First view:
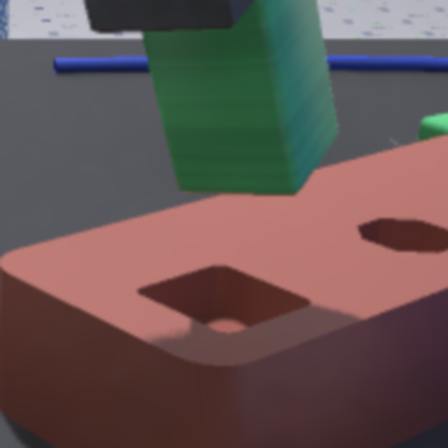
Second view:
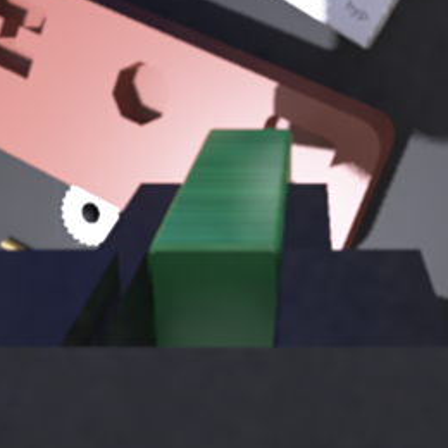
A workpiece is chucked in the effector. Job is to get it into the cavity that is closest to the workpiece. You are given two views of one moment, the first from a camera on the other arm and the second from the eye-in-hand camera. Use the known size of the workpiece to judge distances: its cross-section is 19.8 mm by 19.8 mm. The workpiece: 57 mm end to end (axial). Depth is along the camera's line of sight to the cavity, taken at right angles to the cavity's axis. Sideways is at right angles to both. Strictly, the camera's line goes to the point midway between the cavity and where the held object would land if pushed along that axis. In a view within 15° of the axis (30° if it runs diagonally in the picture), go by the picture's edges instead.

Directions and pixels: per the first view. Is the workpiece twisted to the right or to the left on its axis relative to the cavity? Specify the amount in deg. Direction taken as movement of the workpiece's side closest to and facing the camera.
Right, 20 degrees
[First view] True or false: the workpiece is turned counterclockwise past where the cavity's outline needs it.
True
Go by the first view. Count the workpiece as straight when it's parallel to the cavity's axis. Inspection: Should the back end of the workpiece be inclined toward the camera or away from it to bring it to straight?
The back end should be inclined 12° away from the camera.
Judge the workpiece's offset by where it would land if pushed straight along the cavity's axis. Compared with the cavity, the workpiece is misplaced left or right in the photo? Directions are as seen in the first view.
Right
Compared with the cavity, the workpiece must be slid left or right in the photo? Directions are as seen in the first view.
Left
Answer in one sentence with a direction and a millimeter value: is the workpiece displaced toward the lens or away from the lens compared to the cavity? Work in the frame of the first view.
It is displaced 2 mm away from the lens.
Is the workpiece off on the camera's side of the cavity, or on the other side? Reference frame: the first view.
the other side
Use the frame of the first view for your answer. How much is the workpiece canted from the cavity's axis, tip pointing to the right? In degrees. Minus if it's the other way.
14
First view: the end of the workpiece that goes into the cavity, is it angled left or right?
right
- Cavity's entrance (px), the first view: (223, 296)
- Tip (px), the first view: (259, 164)
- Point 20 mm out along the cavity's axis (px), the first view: (233, 175)
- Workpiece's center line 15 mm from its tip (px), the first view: (241, 75)
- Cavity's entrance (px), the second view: (289, 163)
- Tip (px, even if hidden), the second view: (250, 167)
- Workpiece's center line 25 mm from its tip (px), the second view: (239, 212)
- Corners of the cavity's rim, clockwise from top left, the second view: (268, 112), (338, 143), (309, 213), (242, 181)
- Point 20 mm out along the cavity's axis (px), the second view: (263, 178)
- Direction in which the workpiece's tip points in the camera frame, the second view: [0.00, -0.24, 0.97]
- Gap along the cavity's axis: 22 mm
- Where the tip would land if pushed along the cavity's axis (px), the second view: (279, 152)
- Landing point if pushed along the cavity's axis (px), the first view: (246, 294)
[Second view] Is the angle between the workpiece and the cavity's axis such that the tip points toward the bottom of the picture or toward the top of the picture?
Up
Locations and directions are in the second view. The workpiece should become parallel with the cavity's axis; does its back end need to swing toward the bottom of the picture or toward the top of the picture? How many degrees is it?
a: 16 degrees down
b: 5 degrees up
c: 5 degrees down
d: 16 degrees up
d
